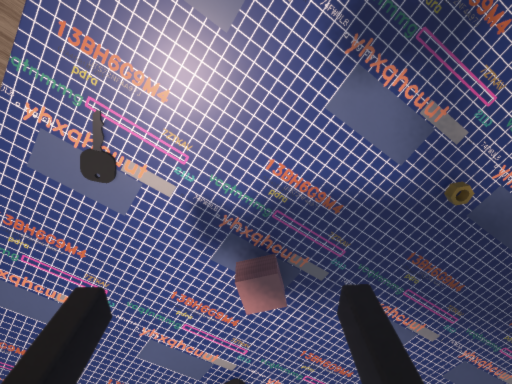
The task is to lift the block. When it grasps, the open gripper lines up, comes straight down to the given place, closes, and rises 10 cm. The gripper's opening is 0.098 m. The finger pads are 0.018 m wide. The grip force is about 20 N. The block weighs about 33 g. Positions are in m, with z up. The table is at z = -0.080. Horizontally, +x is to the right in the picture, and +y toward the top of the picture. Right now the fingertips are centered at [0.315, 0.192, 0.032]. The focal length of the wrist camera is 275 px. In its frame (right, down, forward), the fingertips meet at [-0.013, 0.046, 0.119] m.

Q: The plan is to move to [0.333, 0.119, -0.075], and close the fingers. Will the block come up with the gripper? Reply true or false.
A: true

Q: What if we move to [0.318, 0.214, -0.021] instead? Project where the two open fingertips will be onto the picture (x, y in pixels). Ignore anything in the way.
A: [150, 198] and [321, 198]

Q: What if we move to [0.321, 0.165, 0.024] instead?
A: [142, 328] and [339, 325]

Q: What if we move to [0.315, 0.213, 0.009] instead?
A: [122, 228] and [329, 227]

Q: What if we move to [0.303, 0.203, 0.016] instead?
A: [95, 257] and [306, 255]

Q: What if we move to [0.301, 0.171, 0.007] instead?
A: [114, 293] and [294, 291]

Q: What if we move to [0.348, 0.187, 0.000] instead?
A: [202, 260] and [380, 259]

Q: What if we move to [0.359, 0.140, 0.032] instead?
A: [220, 375] and [409, 371]

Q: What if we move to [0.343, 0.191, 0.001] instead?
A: [191, 255] and [373, 254]
